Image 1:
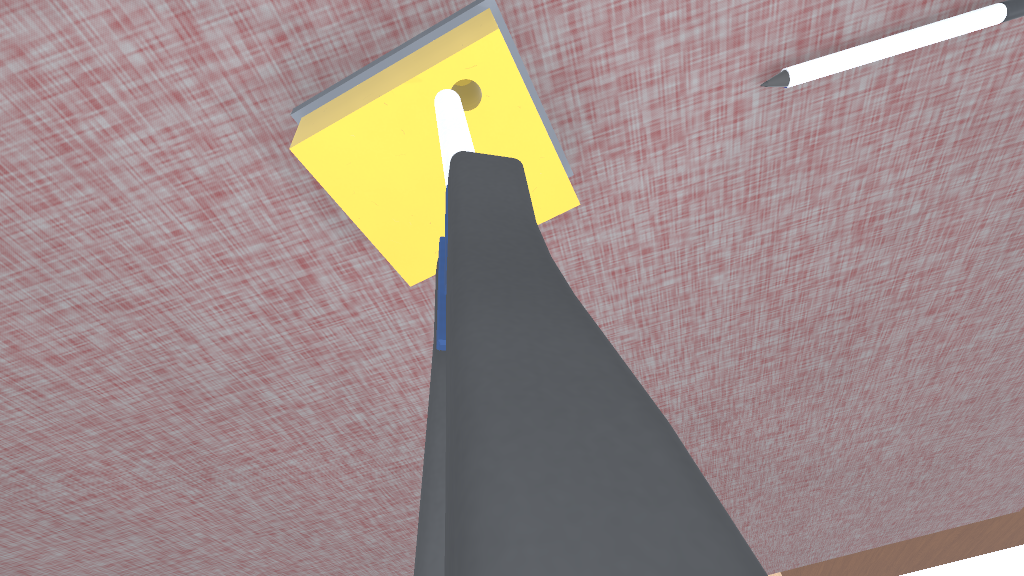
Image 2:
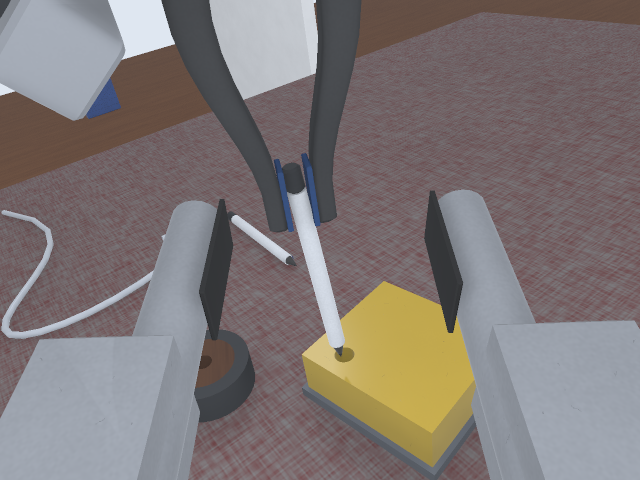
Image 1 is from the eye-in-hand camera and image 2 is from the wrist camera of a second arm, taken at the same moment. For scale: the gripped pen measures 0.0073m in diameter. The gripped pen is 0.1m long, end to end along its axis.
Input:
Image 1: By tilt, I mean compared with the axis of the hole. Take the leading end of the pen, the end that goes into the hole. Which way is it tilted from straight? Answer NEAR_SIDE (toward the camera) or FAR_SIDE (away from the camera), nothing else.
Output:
FAR_SIDE
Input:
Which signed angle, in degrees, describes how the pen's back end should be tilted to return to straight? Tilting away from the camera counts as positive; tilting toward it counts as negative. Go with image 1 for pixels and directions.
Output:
+4°
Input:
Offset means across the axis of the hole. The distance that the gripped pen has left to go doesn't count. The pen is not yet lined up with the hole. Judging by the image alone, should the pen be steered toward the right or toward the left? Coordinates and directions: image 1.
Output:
Toward the right
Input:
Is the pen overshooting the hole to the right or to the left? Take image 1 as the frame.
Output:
left
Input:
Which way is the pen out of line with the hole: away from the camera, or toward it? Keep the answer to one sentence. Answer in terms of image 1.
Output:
It is out of line toward the camera.
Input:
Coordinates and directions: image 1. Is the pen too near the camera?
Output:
Yes
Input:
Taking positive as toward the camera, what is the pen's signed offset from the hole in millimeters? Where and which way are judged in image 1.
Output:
+4.4 mm
